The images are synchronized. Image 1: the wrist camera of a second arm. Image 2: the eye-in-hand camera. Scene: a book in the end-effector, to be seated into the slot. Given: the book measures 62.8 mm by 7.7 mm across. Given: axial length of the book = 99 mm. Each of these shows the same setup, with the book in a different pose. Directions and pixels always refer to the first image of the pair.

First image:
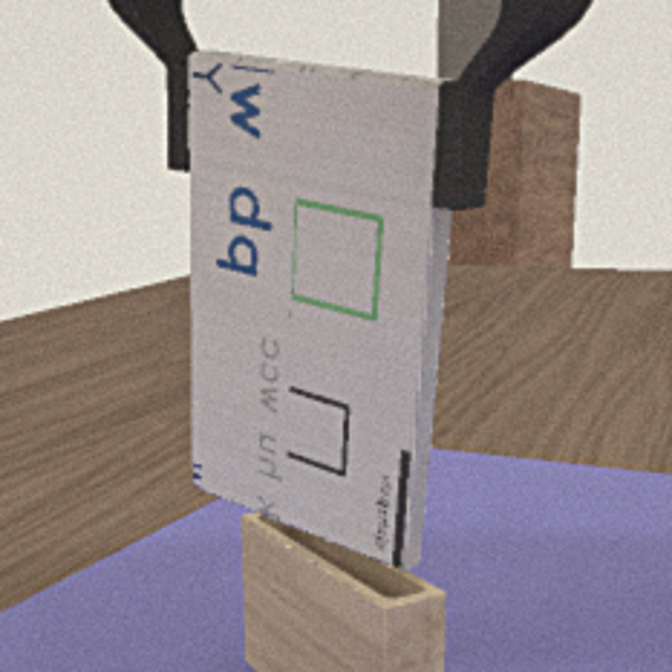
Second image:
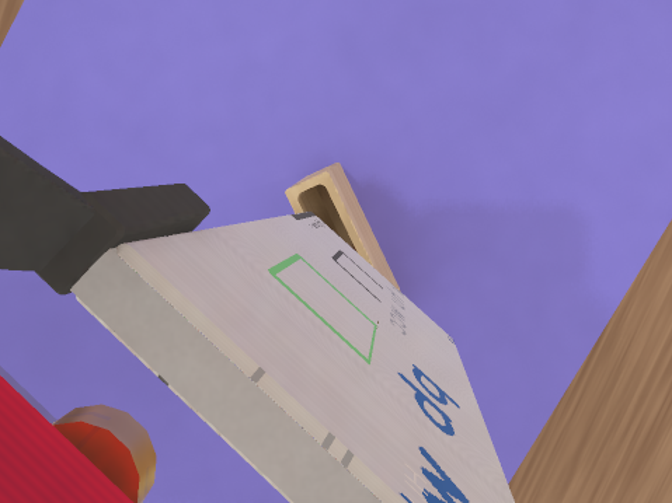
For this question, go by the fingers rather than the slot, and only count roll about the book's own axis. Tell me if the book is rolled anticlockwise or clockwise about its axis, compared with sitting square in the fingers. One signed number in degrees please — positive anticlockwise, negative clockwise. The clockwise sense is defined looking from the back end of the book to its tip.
2
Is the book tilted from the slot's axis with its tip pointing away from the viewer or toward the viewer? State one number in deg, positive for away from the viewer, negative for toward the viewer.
9
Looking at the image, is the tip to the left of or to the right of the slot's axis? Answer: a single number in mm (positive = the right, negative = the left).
-7.7
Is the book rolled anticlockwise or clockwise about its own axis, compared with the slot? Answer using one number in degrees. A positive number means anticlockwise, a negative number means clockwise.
24
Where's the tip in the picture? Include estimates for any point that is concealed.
(300, 522)
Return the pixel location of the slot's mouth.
(333, 549)
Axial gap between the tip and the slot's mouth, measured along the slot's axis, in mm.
6.9 mm

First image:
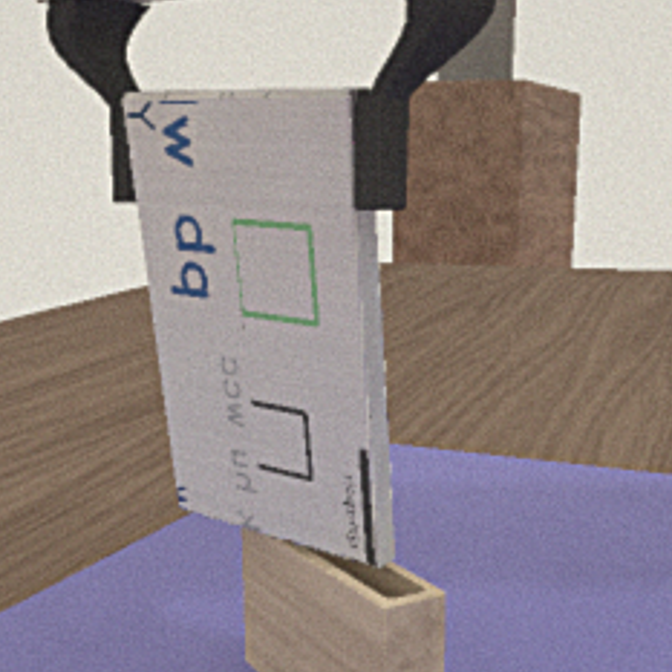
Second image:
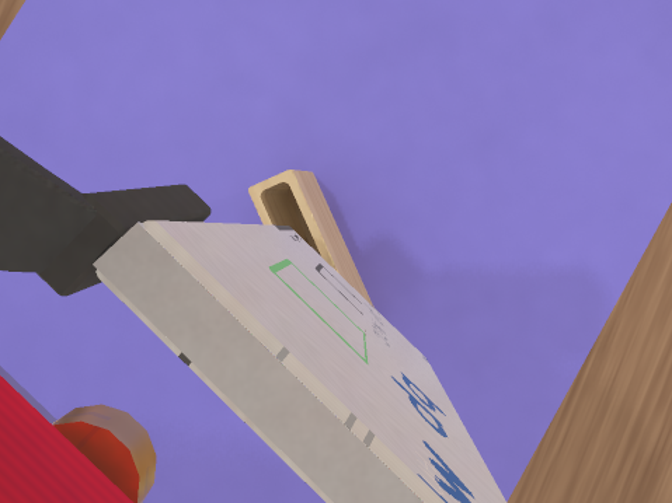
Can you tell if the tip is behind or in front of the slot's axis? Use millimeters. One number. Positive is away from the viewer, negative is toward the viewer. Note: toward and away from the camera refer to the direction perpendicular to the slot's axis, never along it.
6.4
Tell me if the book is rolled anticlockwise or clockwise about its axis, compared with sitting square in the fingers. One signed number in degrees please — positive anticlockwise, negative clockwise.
0
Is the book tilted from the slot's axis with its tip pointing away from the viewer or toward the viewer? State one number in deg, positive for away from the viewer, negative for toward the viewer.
6
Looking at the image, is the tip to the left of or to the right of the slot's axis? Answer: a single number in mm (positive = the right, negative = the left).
-12.3
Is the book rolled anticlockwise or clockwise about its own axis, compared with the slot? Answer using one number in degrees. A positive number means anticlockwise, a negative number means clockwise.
22
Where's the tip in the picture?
(281, 532)
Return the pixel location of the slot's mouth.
(333, 549)
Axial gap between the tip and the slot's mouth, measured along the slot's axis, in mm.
2.5 mm

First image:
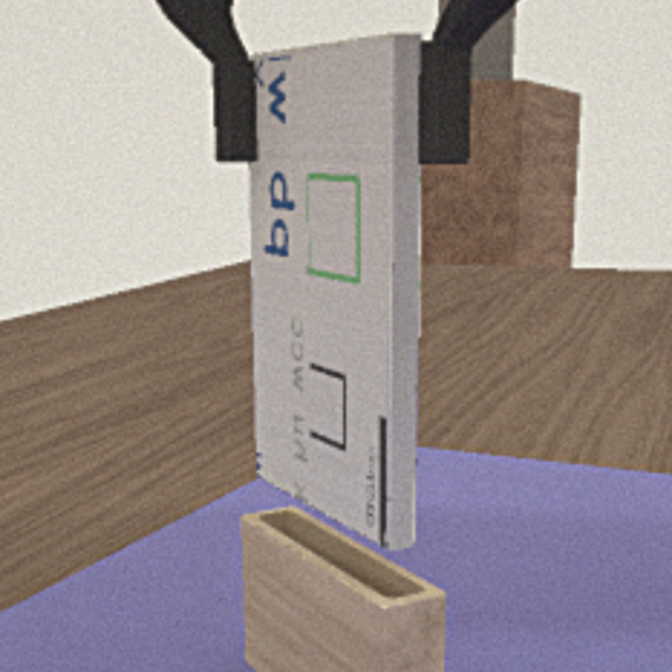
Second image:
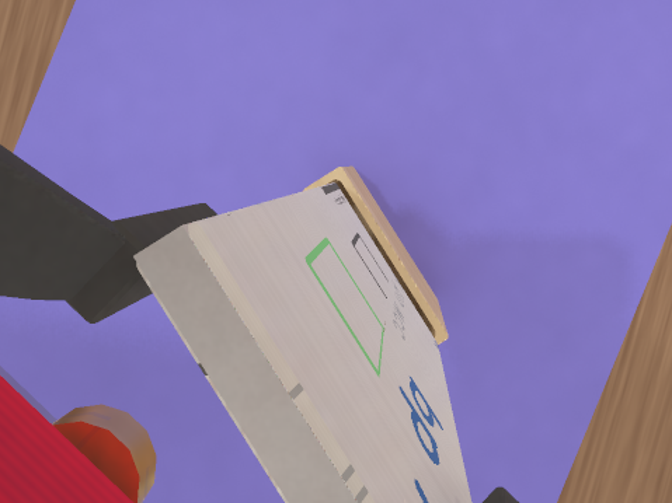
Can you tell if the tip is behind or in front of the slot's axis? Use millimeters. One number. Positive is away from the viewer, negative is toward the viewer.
-0.6
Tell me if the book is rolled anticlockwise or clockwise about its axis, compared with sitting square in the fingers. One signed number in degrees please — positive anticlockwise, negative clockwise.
-14
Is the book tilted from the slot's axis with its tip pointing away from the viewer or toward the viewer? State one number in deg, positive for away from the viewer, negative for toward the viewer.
0
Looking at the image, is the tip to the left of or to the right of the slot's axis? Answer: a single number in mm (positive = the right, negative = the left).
-1.0
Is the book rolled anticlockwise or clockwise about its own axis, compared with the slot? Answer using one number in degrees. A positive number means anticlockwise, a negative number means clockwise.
0
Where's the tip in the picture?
(328, 508)
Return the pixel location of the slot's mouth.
(333, 549)
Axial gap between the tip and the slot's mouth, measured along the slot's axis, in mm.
10.3 mm

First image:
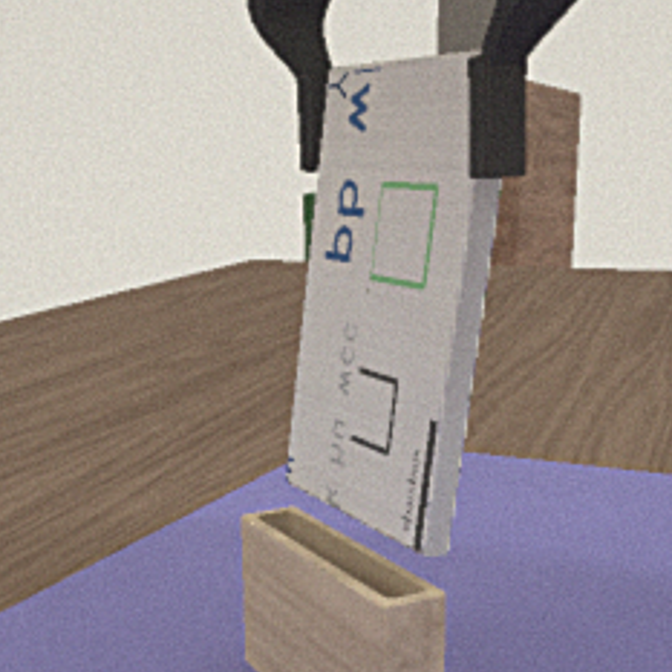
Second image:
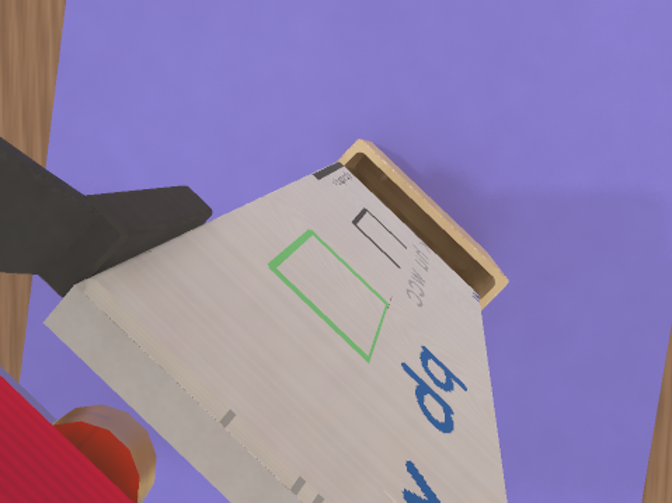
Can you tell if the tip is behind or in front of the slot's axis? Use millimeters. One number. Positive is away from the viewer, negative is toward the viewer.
-0.1
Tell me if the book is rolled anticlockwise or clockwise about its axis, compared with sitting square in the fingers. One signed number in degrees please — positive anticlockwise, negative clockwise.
0
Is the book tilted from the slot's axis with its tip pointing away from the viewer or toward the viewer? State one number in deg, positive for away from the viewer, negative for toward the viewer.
-4
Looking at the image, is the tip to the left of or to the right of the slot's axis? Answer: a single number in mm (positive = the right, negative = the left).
6.0
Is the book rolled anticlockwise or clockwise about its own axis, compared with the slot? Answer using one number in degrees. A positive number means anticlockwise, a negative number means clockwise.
0
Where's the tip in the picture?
(359, 515)
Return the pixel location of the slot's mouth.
(333, 549)
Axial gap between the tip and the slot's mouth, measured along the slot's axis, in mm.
8.5 mm

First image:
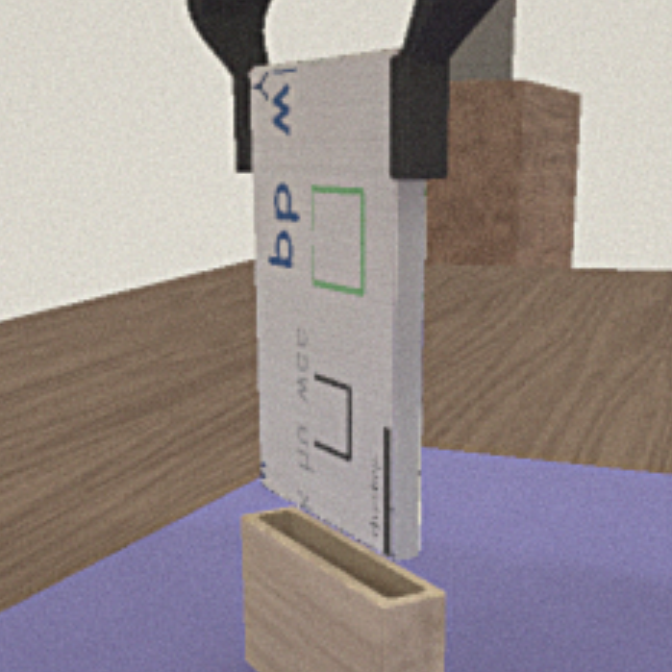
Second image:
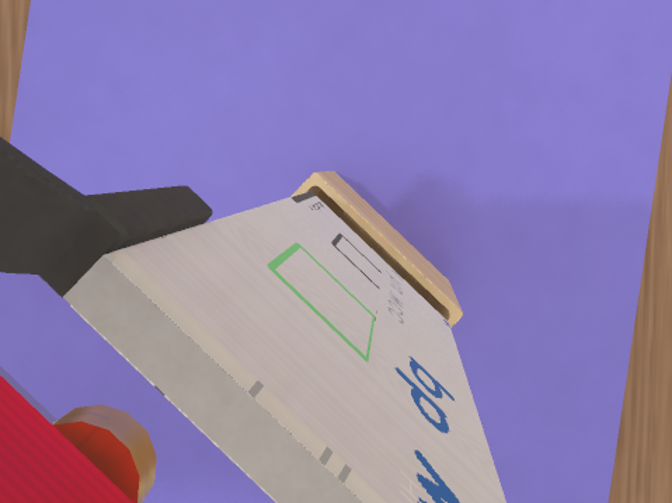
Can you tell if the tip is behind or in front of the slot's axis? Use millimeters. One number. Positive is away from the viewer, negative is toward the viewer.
0.0
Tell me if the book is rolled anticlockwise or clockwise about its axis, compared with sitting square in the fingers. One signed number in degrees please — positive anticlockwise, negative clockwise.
0
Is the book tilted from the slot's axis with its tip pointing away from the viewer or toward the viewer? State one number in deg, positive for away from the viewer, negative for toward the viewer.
0
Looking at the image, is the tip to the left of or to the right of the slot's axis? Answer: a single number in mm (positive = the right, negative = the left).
0.0
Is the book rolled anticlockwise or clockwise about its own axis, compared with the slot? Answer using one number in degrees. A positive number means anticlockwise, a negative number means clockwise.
0
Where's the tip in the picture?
(333, 518)
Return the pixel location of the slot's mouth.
(333, 549)
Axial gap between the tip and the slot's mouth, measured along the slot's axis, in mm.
7.8 mm

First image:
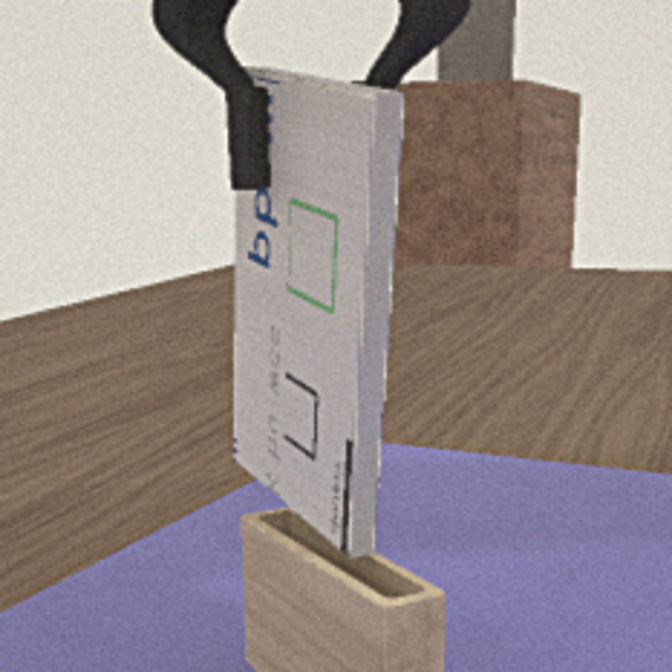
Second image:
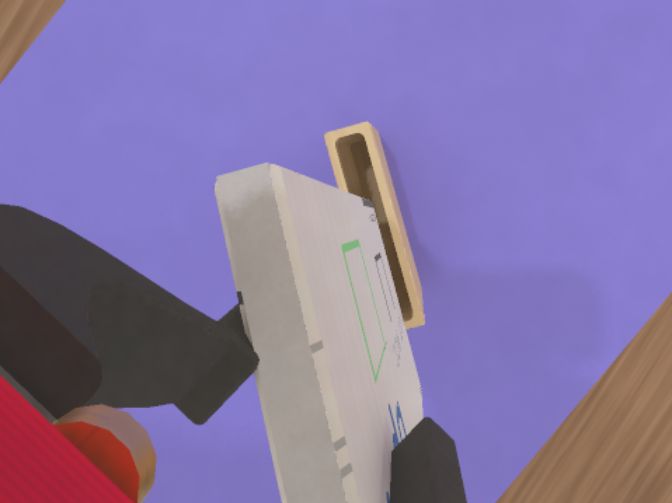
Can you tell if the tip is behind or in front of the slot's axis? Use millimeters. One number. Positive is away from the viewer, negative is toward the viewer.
19.8
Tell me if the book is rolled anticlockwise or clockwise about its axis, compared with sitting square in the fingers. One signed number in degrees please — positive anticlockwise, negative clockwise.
-31
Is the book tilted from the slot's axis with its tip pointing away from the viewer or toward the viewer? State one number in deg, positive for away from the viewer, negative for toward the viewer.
7
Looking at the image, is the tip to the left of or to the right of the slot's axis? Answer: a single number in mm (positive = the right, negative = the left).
-8.4
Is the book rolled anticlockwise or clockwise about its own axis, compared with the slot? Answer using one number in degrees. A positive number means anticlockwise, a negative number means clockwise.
0
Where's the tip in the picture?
(298, 503)
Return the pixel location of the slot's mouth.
(333, 549)
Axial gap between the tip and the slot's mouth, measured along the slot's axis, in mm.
5.4 mm
